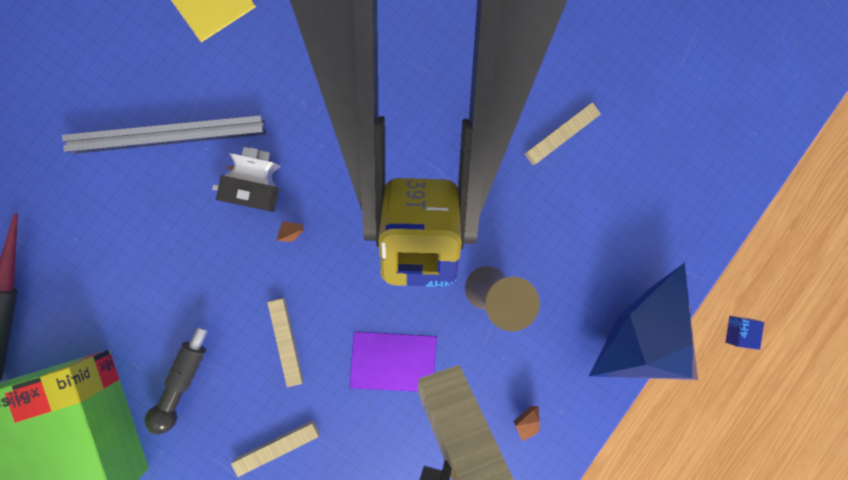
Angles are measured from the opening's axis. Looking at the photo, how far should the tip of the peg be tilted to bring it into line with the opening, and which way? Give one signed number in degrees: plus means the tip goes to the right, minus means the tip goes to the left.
22°

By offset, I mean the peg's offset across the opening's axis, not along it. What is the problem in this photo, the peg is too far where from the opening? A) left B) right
B

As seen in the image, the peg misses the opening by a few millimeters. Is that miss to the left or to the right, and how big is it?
To the right, 5.3 mm

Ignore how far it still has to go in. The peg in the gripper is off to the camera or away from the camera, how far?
Away from the camera, 3.9 mm.
